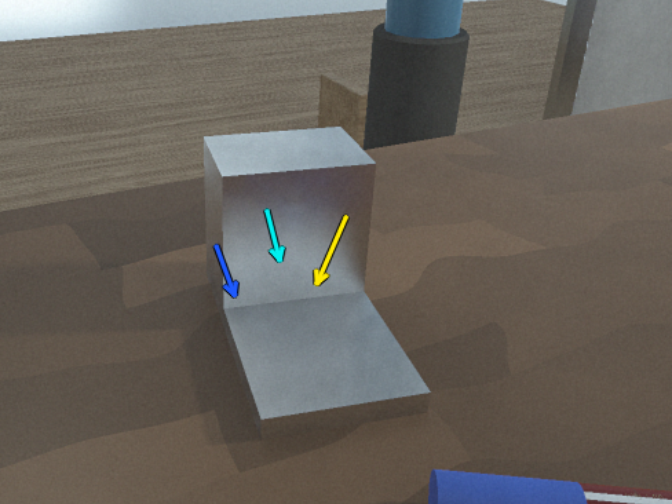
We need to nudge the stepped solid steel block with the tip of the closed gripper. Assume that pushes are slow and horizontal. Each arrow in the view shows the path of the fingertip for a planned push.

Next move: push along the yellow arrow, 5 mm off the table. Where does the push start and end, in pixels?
From (346, 217) to (317, 283)

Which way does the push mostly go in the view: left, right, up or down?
down

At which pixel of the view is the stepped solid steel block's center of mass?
(289, 245)

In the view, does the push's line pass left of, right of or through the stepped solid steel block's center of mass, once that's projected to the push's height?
Right of it

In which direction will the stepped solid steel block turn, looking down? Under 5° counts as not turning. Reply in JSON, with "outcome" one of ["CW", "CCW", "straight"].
{"outcome": "CW"}
